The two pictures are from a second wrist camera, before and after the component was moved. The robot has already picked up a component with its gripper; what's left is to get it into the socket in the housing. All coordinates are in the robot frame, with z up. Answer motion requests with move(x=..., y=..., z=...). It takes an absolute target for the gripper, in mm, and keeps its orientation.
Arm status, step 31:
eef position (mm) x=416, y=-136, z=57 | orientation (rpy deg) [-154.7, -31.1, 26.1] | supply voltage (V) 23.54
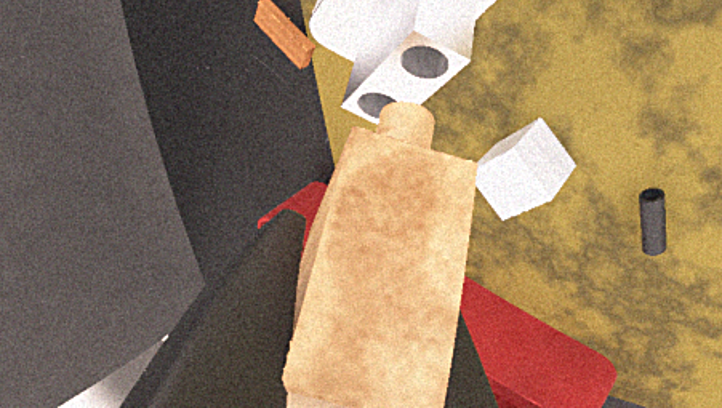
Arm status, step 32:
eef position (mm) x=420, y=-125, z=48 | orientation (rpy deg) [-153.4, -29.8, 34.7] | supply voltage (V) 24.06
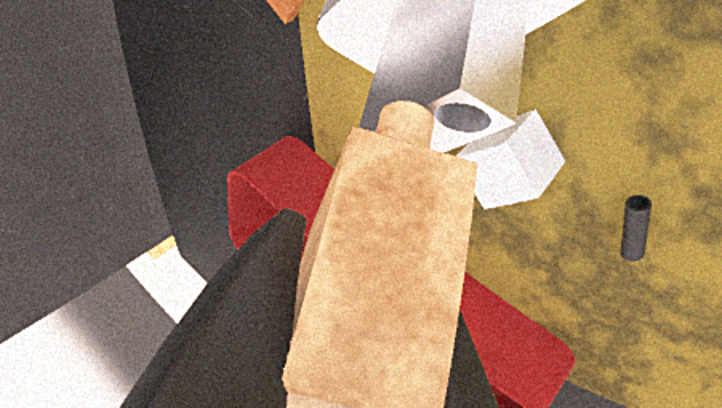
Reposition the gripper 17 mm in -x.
move(x=403, y=-125, z=48)

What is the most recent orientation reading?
[-153.4, -29.8, 34.7]

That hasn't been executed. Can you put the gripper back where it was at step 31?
move(x=416, y=-136, z=57)
